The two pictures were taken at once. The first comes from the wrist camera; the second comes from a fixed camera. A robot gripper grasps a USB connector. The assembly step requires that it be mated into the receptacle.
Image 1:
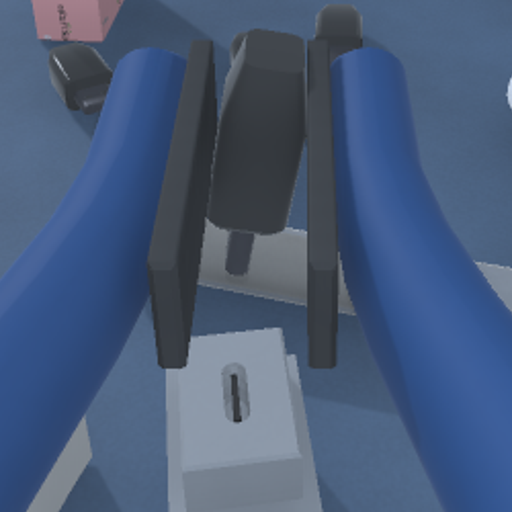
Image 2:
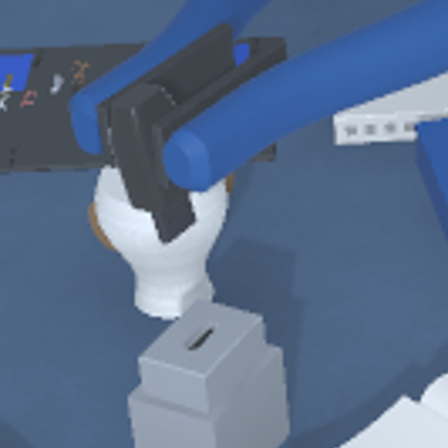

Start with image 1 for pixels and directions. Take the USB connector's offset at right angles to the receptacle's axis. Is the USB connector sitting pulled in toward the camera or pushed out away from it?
Pushed out away from the camera, 0.9 mm.

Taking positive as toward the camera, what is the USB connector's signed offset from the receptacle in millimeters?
-0.9 mm

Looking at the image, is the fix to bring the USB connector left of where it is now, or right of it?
The fix is to bring it left.

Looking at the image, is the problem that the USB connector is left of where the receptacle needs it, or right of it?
It's right of it.

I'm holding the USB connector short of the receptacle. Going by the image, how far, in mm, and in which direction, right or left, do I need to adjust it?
1.1 mm, left

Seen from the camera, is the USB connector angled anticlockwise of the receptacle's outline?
No

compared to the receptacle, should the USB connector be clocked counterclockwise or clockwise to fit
counterclockwise

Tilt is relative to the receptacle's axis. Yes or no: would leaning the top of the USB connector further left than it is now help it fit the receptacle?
yes
